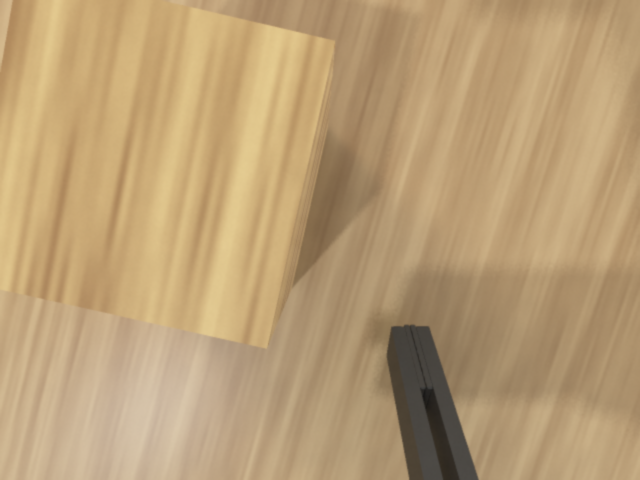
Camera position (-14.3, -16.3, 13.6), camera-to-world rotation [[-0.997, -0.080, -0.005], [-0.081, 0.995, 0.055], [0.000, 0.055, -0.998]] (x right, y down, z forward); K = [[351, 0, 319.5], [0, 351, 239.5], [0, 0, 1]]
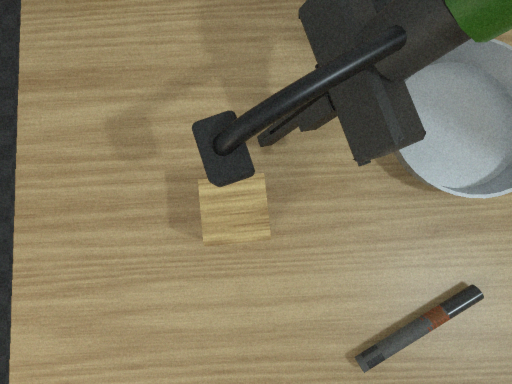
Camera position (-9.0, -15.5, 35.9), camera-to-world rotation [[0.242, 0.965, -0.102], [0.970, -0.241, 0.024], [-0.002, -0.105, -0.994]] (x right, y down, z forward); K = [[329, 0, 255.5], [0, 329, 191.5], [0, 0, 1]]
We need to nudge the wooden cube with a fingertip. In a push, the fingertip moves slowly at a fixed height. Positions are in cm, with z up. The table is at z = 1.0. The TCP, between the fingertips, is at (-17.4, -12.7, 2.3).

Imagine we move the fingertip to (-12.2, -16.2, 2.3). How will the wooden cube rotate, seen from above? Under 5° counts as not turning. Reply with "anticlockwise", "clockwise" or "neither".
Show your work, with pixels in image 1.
The push goes from (406, 338) to (254, 218).
In image 1, it goes mostly left.
The center of mass is at (200, 181). Projected to the push's height, it's at (217, 186).
The push's line passes through the center of mass.
Pushing left, through the center of mass, slides it with almost no turn.
Answer: neither
